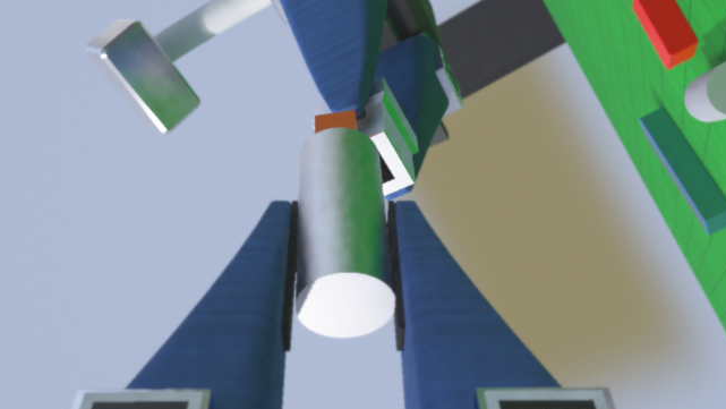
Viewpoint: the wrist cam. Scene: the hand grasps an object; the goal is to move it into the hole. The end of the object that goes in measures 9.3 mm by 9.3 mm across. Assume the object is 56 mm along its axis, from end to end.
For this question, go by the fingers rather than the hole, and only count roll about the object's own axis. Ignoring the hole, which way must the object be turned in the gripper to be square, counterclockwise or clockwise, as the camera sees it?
It must be turned clockwise in the gripper.
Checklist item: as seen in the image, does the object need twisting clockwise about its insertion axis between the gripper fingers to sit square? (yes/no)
Yes
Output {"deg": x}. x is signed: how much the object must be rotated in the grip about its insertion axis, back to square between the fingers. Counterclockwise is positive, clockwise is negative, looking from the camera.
{"deg": -8}
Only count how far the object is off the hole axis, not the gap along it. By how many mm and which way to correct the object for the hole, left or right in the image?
7 mm right
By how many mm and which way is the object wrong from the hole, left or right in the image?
7 mm left
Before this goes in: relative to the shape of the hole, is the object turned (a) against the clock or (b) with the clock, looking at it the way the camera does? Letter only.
b
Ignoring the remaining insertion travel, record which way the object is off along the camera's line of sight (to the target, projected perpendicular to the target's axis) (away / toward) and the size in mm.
Toward, 14 mm
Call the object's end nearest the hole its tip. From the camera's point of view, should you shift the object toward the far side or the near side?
The far side
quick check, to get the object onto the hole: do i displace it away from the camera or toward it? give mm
away from the camera, 14 mm
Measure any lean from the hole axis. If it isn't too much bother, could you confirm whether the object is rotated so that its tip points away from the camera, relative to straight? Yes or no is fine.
No
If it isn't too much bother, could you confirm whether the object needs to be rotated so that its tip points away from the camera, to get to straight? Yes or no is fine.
Yes
